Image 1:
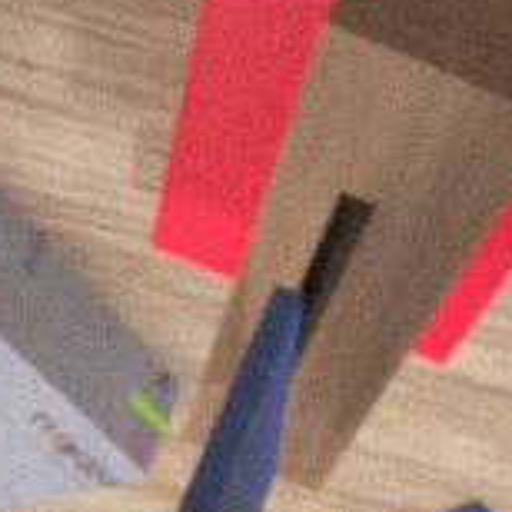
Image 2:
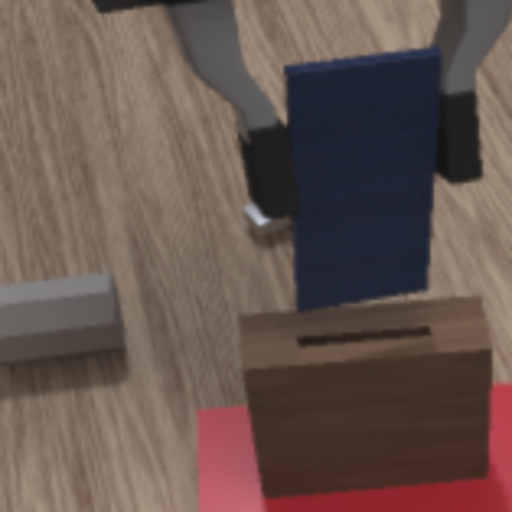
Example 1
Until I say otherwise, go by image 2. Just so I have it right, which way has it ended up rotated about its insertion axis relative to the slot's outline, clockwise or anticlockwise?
Anticlockwise

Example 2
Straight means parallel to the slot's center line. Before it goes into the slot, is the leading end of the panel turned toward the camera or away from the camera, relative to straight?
away

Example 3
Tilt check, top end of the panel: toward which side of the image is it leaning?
Right
